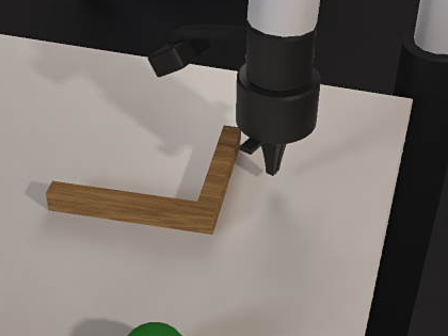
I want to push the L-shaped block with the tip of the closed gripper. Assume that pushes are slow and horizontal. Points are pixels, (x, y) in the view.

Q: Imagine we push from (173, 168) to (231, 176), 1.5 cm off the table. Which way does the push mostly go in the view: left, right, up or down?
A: right

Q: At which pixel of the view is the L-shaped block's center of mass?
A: (170, 191)

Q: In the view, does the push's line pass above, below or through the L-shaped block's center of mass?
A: Above it

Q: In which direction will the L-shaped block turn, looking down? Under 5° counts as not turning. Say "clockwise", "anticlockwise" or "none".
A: clockwise
